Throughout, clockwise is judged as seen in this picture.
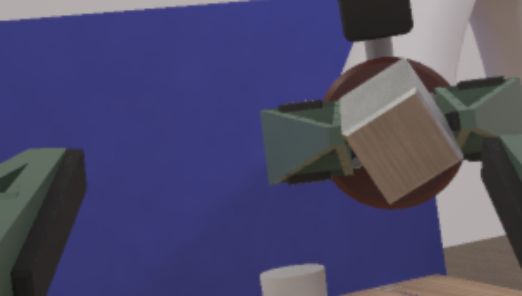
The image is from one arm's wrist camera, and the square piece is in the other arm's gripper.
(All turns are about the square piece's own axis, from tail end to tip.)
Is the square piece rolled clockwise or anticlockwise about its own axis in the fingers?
anticlockwise

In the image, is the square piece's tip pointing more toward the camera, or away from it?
toward

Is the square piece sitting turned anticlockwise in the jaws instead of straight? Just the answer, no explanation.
yes
